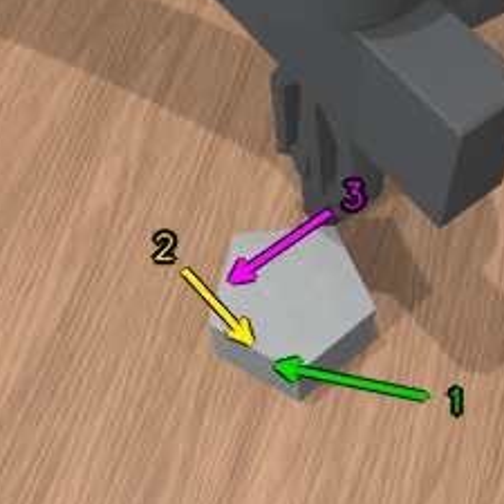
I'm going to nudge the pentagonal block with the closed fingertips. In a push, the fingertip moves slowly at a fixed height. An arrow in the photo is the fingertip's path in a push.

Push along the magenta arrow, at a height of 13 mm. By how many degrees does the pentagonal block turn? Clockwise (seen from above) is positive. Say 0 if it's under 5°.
-27
